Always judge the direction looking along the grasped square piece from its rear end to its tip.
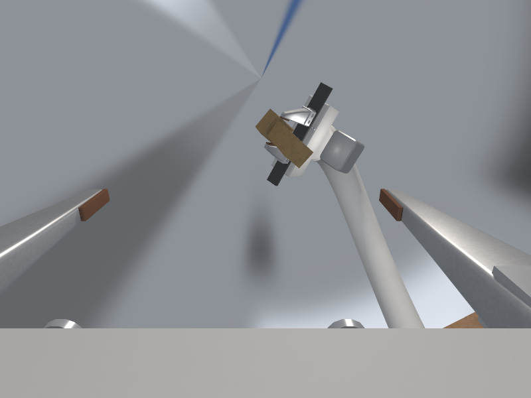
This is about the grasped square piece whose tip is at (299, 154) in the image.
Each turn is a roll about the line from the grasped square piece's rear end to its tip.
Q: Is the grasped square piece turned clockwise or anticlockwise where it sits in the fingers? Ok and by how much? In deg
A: 13° anticlockwise
